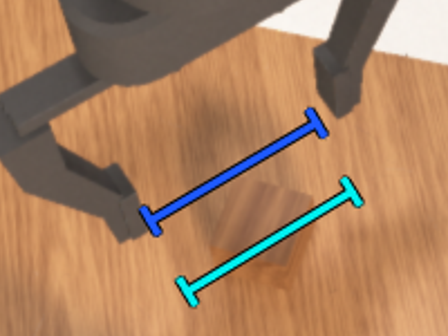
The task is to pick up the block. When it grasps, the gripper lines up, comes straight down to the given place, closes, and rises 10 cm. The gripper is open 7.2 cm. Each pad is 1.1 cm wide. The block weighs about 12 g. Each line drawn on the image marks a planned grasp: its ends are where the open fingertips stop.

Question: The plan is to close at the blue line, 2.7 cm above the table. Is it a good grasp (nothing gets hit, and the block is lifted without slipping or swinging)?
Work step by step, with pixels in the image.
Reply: Open fingertips: [150, 220] and [316, 123]
Way in: clear.
Between the pads: nothing. They close 0.4 cm short of it.
Answer: No.
